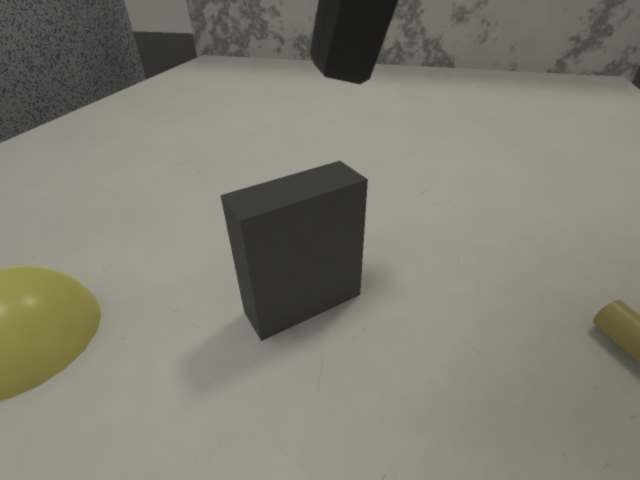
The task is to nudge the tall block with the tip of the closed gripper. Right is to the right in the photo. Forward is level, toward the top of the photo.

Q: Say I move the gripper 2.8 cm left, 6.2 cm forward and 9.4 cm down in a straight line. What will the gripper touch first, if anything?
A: The tall block
